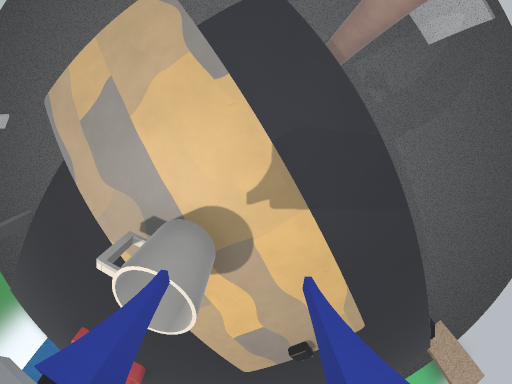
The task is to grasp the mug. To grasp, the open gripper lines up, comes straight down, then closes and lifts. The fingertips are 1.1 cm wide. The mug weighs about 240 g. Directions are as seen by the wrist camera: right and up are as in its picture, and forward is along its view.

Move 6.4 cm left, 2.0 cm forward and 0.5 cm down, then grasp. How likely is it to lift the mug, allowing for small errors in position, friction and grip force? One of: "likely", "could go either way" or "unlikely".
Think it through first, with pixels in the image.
Open fingertips: [112, 262] and [208, 276]
Their height above the table: 9.4 cm
Way in: clear.
The fingers overlap it by 0.7 cm from their tips.
They only catch its edge, so the first finger pushes it aside.
Answer: unlikely

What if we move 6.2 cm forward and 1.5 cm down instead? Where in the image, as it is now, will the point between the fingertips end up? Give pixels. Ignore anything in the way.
[241, 269]

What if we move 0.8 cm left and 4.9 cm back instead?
[204, 328]

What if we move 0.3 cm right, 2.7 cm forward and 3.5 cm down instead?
[242, 307]

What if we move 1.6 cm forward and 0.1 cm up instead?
[236, 270]

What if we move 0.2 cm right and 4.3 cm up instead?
[237, 213]

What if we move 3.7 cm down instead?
[236, 329]

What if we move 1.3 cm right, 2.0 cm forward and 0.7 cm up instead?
[255, 261]

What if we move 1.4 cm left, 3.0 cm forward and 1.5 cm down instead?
[220, 282]
